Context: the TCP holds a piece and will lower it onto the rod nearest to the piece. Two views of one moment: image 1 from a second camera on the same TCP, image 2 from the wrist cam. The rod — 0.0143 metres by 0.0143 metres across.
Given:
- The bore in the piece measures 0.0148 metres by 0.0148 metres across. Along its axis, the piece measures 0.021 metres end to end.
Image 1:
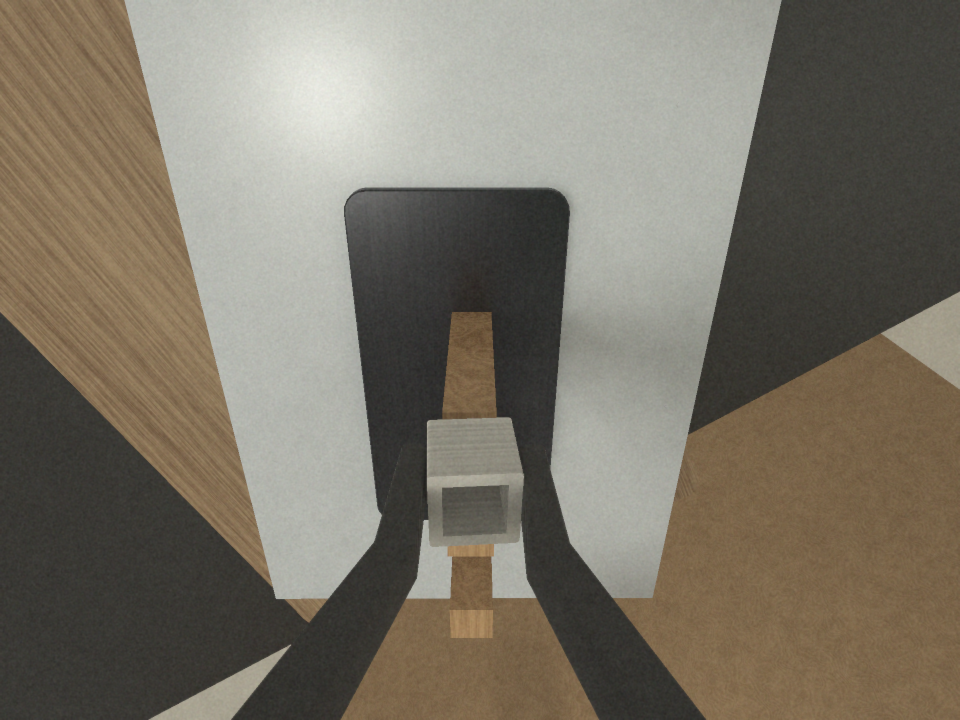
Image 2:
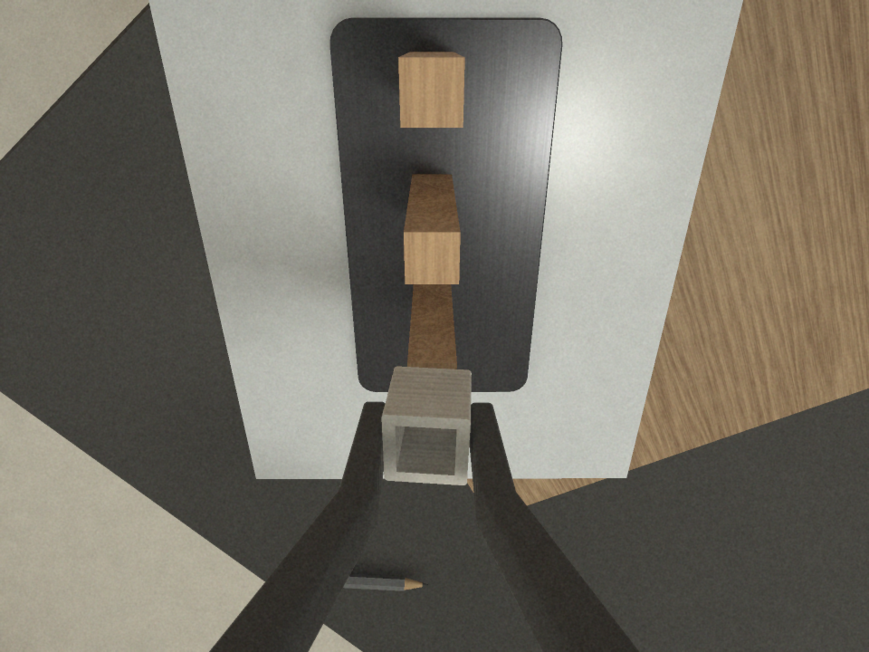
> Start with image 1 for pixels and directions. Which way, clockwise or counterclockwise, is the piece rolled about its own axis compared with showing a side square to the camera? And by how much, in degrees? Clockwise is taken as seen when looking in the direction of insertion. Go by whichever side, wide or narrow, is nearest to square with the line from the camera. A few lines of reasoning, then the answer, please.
Across its leading end, its midline runs from (428, 453) to (509, 450)
Square to the camera, that would run from (428, 456) to (509, 447)
So it's rolled about 5° clockwise
Final answer: Clockwise, 5°

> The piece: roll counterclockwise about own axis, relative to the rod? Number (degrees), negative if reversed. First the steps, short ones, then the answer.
Across its leading end, its midline runs from (428, 453) to (509, 450)
Matched to the rod, that would run from (428, 453) to (509, 449)
So it's rolled about 1° clockwise
Final answer: -1

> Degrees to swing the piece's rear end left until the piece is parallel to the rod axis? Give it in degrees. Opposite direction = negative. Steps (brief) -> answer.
Leading end at (469, 451)
20 mm back along its center line: (474, 506)
If it were straight, that would be at (468, 506)
The difference has a component of 6.6 px right
At about 4.39 px/mm, that's 6.6 / 4.39 = 1.5 mm
Its rear end leans asin(1.5 / 20) = 4° that way, so its leading end points left
Final answer: 4

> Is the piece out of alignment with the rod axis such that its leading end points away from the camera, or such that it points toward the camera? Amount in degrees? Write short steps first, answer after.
If it were straight, the piece would be seen about 38° from end-on
It's seen about 38° from end-on
Its rear end leans 38 - 38 = 0°
Final answer: 0°

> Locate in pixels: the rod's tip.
(469, 434)

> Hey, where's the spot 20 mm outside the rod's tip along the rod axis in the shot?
(468, 484)

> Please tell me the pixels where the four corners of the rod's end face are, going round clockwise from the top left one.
(442, 412), (496, 412), (495, 455), (443, 455)

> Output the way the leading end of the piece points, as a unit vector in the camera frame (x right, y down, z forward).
[-0.08, -0.49, 0.87]

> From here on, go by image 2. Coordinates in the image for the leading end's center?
(432, 399)

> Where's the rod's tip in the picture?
(432, 383)

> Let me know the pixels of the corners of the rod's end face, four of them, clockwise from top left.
(407, 363), (457, 363), (455, 403), (408, 403)

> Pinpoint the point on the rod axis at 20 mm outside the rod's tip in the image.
(432, 428)

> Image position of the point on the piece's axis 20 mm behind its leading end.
(426, 447)

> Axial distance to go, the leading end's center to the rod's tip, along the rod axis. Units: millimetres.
7.5 mm

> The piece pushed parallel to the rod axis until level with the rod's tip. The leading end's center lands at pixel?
(432, 383)

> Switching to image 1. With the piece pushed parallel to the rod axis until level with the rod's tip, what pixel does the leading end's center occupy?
(469, 434)

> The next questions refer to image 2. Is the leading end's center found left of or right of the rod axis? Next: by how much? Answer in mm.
0.0 mm
